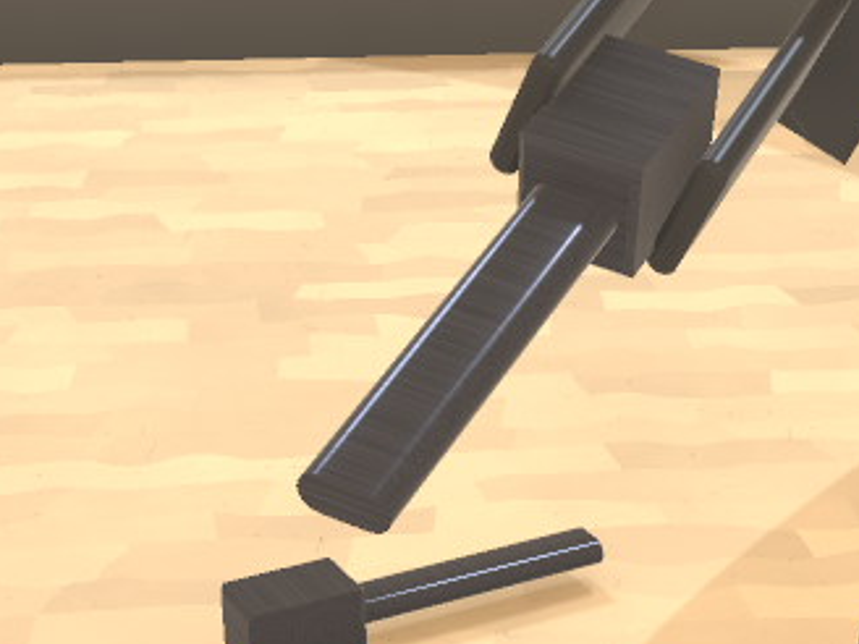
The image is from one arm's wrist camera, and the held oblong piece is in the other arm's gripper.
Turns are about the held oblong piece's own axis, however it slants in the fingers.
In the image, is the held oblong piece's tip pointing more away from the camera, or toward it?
Toward
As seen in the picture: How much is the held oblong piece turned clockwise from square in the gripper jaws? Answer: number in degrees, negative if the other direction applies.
-19
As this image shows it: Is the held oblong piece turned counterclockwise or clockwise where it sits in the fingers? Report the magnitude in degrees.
Counterclockwise, 19°
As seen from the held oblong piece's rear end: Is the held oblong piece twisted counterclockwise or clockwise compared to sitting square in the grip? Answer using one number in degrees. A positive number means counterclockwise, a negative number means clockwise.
-19
